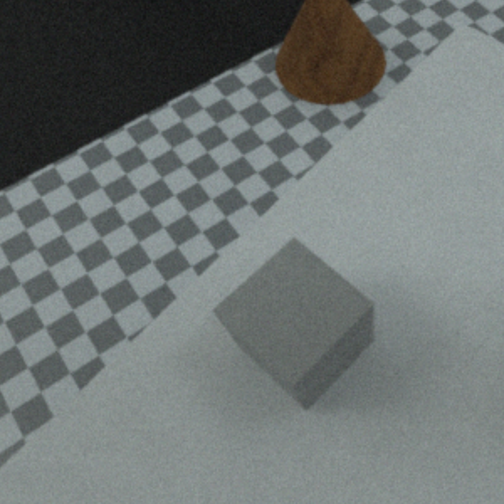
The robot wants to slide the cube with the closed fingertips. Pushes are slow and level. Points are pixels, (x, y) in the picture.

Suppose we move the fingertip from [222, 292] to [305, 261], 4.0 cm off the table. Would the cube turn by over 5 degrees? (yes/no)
yes

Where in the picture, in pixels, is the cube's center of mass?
[300, 327]

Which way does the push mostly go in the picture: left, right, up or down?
right
